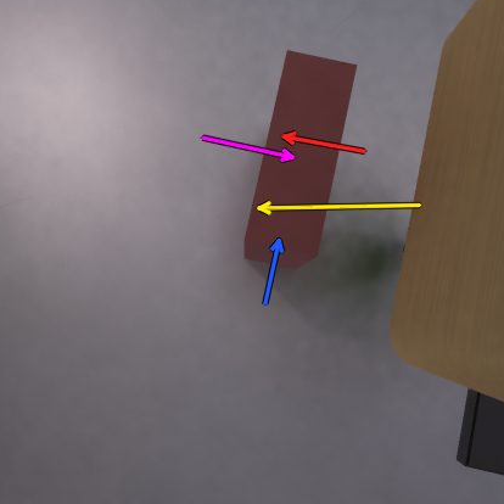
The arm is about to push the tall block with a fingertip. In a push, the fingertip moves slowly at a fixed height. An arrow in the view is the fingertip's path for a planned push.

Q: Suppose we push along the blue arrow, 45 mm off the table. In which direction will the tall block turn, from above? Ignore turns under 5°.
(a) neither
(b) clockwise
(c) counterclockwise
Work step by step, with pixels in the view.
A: The push goes from (265, 303) to (279, 240).
In the view, it goes mostly up.
The center of mass is at (291, 176). Projected to the push's height, it's at (294, 168).
The push's line passes through the center of mass.
Pushing up, through the center of mass, slides it with almost no turn.
Answer: a
